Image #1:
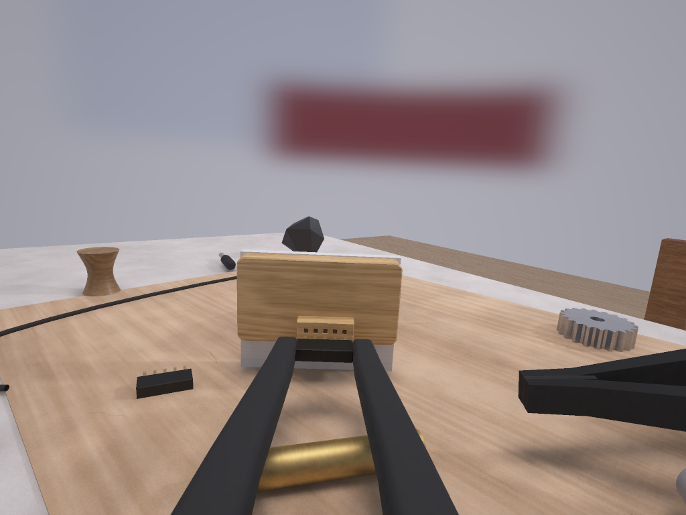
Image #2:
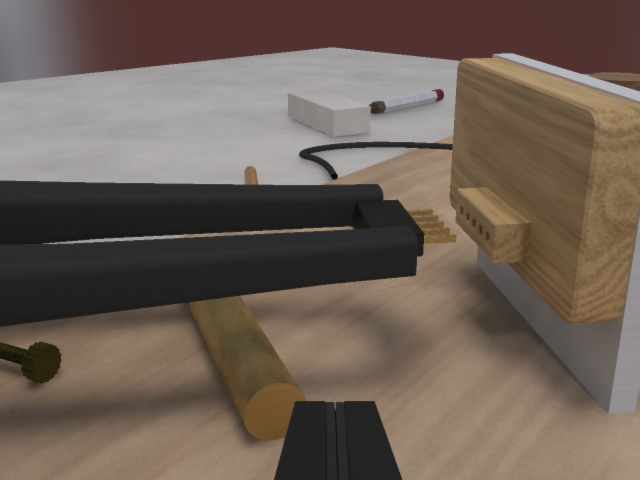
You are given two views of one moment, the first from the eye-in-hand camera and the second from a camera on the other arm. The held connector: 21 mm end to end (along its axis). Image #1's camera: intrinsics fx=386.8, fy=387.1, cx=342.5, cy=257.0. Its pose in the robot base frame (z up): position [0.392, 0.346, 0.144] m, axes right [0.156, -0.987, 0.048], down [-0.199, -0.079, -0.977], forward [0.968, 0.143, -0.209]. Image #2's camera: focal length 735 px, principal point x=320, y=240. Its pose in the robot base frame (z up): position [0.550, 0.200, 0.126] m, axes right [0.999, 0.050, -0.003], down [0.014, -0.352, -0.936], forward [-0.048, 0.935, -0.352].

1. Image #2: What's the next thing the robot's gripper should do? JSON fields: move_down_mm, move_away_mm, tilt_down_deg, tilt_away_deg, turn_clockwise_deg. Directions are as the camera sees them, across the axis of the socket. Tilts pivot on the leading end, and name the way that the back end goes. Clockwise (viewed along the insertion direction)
{"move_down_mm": 0.1, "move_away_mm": 0.1, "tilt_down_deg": 0, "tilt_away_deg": 0, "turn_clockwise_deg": 0}
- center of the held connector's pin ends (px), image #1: x=325, y=337
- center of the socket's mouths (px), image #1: x=325, y=331
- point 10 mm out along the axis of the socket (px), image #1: x=325, y=339
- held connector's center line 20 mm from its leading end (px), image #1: x=324, y=355
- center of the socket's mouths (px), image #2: x=473, y=223
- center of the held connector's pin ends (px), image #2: x=443, y=224
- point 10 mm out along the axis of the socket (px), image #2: x=436, y=225
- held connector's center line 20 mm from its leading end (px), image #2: x=367, y=228
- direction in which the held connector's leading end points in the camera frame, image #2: [0.99, -0.05, 0.13]
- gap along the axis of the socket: 0.008 m
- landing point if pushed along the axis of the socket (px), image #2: x=473, y=223
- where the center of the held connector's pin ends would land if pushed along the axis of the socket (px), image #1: x=325, y=331
